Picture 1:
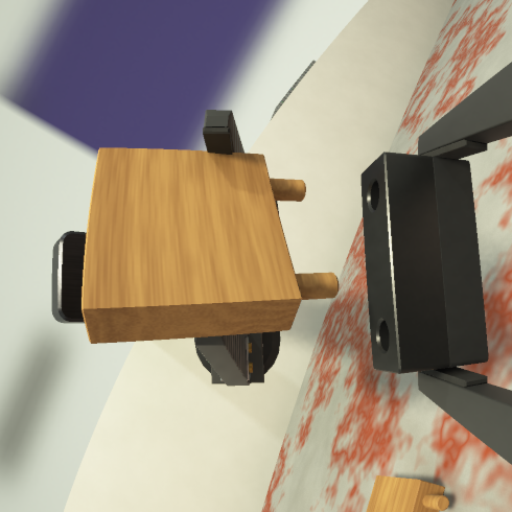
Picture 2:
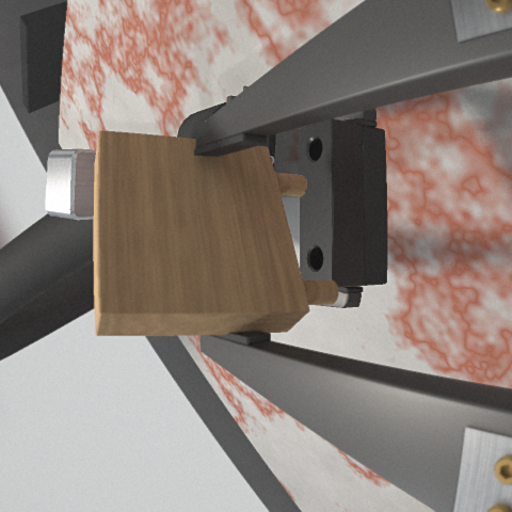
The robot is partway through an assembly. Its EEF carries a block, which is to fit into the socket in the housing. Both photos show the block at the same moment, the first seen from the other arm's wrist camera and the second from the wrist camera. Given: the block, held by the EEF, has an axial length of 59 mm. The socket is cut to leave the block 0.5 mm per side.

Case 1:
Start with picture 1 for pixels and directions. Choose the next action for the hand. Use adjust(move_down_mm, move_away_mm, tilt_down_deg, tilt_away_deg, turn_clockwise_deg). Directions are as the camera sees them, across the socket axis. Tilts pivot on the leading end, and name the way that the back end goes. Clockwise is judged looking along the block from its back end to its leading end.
adjust(7.7, -16.9, 0, 8, 32)
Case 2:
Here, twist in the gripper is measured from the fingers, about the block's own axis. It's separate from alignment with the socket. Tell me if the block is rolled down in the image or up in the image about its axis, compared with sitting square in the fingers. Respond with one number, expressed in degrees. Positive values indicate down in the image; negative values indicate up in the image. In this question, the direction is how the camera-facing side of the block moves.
-32.0
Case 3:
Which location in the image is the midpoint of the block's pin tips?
(317, 233)
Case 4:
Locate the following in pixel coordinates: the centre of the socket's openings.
(377, 264)
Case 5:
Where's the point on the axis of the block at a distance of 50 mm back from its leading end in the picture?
(126, 234)
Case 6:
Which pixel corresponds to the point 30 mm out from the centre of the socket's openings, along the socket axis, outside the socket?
(252, 266)
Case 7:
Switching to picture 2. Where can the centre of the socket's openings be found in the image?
(314, 203)
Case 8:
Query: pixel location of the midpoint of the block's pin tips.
(317, 235)
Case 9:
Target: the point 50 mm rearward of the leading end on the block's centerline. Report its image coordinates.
(133, 227)
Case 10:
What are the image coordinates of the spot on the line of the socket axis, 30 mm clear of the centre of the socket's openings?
(230, 197)
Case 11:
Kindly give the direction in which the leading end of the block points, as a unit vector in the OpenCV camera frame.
[0.94, 0.04, 0.34]
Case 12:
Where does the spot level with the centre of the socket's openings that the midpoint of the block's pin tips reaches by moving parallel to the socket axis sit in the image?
(347, 236)
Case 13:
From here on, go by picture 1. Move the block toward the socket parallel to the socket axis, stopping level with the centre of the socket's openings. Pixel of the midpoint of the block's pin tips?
(355, 234)
